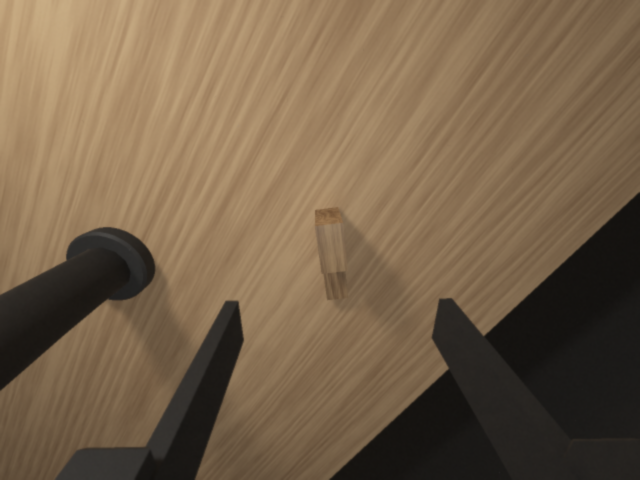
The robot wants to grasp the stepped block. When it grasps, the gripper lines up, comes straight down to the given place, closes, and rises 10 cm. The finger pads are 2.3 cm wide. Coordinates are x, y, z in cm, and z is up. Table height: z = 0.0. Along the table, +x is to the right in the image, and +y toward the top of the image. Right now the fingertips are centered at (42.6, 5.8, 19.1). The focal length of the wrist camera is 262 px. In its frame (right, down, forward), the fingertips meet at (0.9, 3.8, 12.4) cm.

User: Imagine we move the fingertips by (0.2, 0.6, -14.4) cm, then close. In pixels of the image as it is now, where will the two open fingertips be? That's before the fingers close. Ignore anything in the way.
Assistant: (282, 218) and (376, 217)

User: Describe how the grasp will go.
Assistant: It's held firmly, and lifts cleanly.

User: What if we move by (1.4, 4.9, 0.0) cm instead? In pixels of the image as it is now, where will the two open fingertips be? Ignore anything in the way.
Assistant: (264, 222) and (489, 221)

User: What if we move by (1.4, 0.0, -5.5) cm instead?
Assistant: (283, 267) and (420, 265)

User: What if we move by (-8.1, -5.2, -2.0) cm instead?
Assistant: (126, 370) and (276, 368)

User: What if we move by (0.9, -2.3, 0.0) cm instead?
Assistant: (263, 357) and (445, 355)

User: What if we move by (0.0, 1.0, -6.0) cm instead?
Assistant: (263, 250) and (399, 248)

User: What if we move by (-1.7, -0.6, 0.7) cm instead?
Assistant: (200, 341) and (401, 339)

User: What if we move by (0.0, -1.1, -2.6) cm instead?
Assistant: (255, 307) and (413, 305)

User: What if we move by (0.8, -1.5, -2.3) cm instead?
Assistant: (268, 315) and (428, 313)
